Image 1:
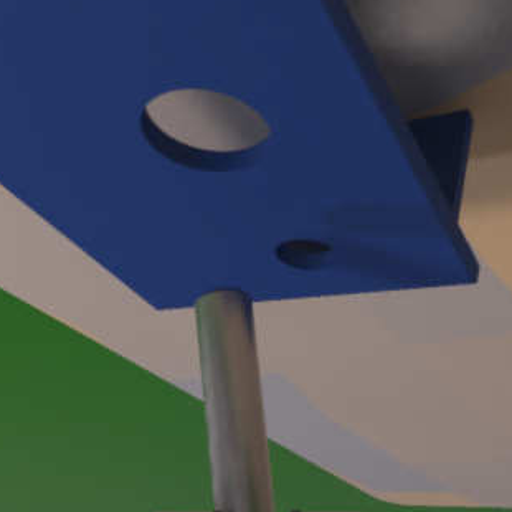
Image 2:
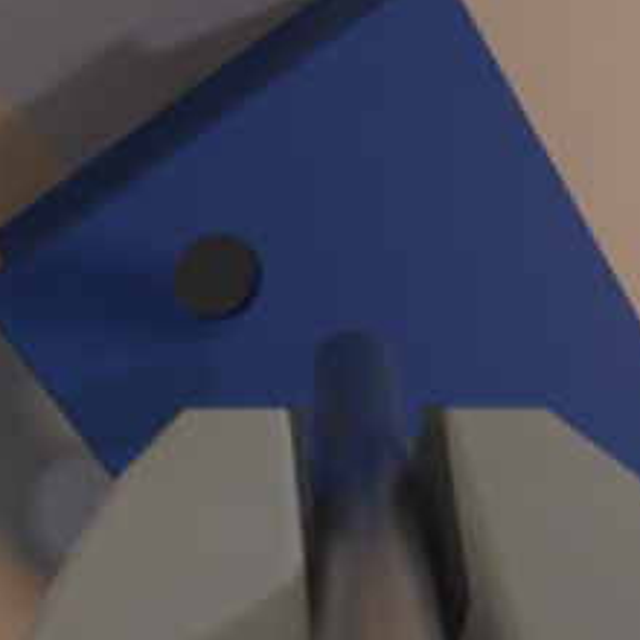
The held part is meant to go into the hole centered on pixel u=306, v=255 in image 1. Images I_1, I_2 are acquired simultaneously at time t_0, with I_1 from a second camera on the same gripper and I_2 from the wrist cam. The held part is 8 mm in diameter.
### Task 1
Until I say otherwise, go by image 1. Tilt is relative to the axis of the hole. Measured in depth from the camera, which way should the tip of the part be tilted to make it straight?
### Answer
Away from the camera
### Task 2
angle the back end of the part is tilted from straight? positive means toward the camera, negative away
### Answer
-3°
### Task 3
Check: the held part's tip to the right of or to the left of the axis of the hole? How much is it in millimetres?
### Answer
Left, 10.8 mm
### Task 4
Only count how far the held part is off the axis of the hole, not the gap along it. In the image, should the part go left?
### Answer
No
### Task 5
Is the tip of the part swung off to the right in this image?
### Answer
No.
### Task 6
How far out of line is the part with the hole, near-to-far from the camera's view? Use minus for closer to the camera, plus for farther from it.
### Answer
-7.2 mm
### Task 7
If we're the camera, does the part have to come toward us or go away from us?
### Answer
away from us
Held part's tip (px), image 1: (222, 295)
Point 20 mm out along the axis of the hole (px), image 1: (283, 383)
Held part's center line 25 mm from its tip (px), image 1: (240, 472)
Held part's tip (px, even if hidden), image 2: (352, 366)
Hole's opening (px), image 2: (217, 278)
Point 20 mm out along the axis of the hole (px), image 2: (266, 332)
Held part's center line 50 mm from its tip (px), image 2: (371, 568)
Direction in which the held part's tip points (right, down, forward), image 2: [0.09, -0.32, 0.94]
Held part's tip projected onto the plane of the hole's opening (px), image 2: (319, 334)
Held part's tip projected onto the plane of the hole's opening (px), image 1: (237, 219)
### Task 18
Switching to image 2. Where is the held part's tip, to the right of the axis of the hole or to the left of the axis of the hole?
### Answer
Right
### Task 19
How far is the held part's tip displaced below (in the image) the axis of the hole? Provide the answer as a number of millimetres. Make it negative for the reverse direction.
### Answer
6.6
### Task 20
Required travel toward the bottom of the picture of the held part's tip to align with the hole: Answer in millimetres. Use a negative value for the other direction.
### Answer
-6.6
